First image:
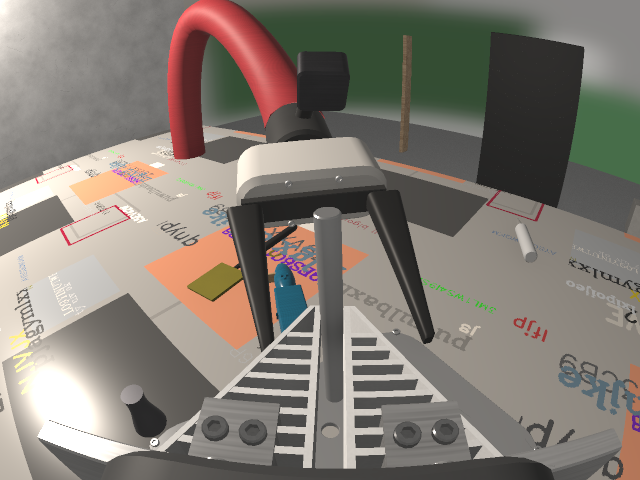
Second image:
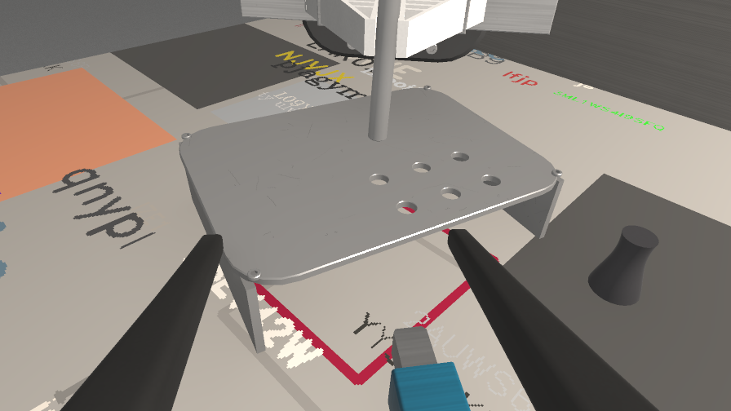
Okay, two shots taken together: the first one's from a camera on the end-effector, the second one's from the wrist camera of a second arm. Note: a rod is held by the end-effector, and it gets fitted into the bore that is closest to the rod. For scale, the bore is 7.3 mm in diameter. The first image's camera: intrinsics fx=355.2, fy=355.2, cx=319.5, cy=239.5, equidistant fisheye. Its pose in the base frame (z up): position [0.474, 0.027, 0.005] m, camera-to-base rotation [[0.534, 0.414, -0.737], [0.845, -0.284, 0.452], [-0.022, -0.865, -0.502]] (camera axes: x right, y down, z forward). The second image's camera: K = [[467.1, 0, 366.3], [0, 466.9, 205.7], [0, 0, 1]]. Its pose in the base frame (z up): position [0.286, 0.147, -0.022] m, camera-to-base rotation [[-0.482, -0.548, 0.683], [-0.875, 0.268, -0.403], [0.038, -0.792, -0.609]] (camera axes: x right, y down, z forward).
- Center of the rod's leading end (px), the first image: (334, 395)
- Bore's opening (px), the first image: (330, 430)
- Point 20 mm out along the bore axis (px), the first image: (330, 403)
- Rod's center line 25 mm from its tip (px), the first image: (333, 350)
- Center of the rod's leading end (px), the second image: (377, 137)
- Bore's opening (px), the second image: (379, 179)
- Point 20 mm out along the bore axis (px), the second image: (382, 133)
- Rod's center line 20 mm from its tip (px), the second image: (382, 83)
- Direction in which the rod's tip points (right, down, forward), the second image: [-0.07, 0.79, 0.61]
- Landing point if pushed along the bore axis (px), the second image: (374, 183)
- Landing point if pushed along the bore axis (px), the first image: (334, 423)
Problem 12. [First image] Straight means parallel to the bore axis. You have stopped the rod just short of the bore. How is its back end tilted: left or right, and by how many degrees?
Left, 2°
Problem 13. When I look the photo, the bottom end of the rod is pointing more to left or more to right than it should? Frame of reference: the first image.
right
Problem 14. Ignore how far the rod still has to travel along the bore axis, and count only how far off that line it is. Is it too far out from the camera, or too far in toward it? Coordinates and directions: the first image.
Too far out from the camera, 3.4 mm.
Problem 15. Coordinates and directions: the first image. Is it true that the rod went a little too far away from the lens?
Yes
